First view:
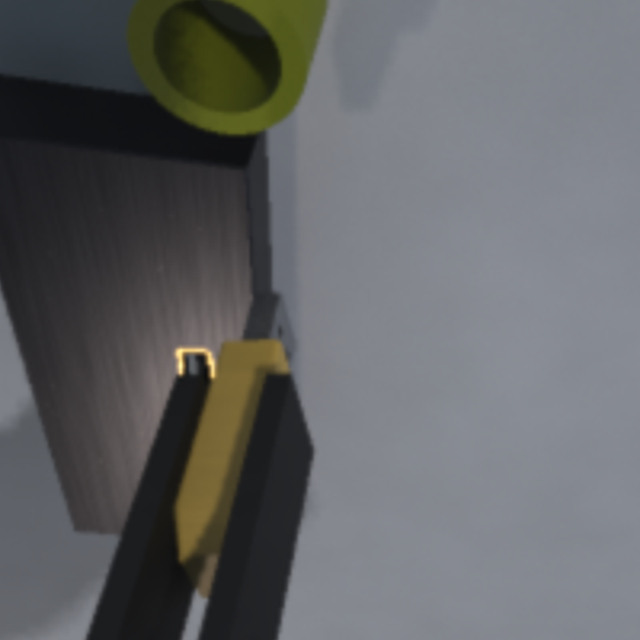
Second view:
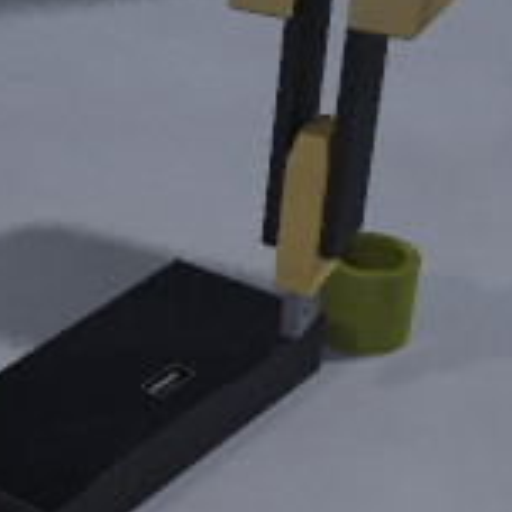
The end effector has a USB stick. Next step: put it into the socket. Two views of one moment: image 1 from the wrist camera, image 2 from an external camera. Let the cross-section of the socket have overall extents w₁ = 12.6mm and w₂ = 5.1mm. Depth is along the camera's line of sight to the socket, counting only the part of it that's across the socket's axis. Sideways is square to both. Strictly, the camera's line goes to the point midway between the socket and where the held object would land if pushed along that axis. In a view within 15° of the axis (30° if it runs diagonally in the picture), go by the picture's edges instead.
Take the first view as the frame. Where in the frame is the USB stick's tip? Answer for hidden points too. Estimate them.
[276, 319]
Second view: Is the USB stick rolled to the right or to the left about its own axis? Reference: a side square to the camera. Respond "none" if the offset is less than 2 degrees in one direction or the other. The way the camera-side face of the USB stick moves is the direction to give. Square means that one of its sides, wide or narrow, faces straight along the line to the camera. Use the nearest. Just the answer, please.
Left
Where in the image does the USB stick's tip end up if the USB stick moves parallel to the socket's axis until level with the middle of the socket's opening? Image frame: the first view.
[285, 282]
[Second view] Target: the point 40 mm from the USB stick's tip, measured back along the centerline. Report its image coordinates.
[317, 162]
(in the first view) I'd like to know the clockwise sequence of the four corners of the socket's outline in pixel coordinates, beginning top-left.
[179, 349], [209, 352], [214, 398], [186, 395]
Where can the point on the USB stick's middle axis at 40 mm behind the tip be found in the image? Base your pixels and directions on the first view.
[226, 523]
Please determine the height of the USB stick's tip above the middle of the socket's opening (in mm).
9.0 mm
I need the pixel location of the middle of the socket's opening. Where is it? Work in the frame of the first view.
[197, 374]
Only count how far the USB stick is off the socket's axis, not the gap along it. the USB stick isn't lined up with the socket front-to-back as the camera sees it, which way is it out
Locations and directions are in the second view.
back, away from the camera
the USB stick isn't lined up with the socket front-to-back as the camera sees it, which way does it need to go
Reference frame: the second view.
forward, toward the camera
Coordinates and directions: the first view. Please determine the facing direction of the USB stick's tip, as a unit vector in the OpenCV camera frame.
[-0.01, -0.75, 0.66]
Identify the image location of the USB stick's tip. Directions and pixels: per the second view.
[298, 324]
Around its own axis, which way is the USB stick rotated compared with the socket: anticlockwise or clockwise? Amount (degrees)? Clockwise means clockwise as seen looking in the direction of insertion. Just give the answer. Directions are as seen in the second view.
Anticlockwise, 11 degrees
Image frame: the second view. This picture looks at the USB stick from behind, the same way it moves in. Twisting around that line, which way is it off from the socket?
Counterclockwise.
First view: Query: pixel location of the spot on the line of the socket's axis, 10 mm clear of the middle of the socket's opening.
[184, 415]
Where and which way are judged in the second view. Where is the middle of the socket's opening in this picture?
[167, 379]
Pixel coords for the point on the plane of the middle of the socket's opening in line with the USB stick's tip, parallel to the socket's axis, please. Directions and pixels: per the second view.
[294, 358]
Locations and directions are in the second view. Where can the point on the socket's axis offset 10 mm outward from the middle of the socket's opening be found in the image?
[170, 341]
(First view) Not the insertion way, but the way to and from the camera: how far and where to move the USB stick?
28.7 mm farther from the camera
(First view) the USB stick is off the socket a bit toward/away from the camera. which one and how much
toward, 28.7 mm
